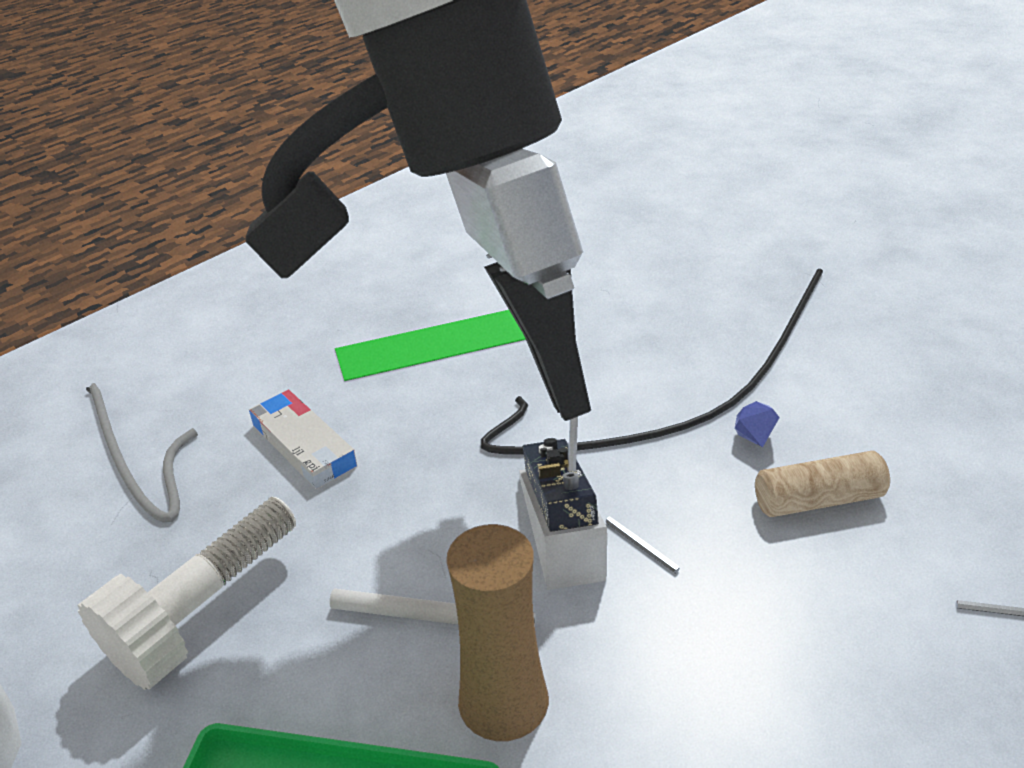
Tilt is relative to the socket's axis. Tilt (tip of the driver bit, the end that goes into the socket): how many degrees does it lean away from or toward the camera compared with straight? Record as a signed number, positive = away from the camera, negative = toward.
-15°
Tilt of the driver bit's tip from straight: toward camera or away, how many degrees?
Toward, 15°
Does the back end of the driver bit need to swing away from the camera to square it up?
No
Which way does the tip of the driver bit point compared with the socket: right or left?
Left
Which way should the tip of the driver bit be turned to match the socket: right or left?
Right
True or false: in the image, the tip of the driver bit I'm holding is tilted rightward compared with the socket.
False
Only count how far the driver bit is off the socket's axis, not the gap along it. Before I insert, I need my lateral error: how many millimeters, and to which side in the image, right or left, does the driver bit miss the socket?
0.7 mm, right
